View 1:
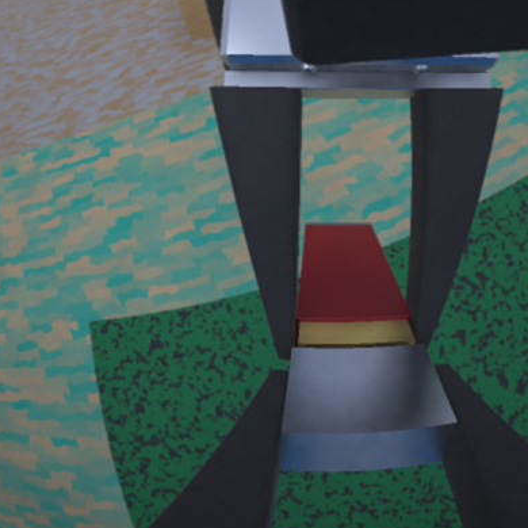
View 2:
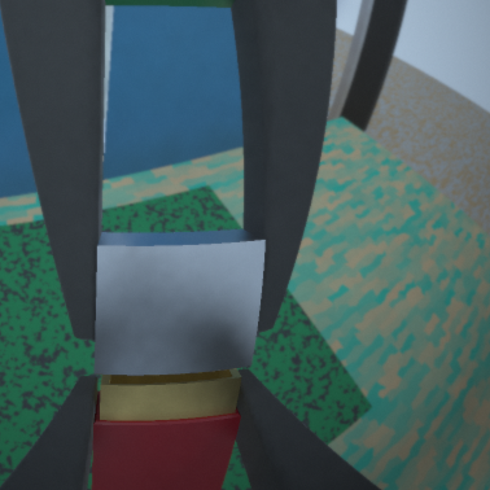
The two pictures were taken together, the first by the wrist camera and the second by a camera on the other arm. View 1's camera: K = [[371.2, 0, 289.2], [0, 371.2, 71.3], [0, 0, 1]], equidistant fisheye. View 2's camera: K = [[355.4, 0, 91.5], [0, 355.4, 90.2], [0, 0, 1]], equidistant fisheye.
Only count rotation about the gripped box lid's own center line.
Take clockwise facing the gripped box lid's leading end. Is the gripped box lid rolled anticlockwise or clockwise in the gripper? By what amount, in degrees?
0°

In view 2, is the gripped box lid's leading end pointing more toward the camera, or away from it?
away
